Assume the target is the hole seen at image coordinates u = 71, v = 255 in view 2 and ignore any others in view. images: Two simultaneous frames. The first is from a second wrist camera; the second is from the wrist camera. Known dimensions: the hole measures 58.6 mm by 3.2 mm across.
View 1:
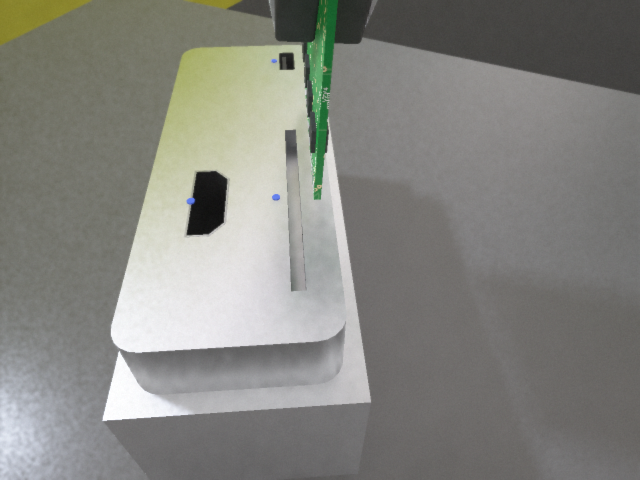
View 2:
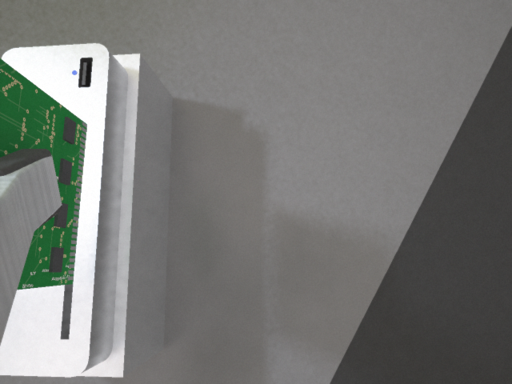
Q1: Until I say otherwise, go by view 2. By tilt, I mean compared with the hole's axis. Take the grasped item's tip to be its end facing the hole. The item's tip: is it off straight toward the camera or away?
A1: Away, by 3°.

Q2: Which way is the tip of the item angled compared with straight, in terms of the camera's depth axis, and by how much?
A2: Away from the camera, 3°

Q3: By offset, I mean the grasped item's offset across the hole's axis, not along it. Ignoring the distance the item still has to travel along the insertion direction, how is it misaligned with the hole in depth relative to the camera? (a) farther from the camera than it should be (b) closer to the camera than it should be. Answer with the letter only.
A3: b

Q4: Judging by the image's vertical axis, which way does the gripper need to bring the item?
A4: Down

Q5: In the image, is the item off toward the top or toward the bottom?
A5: Top

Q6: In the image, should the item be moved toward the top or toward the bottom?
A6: Bottom
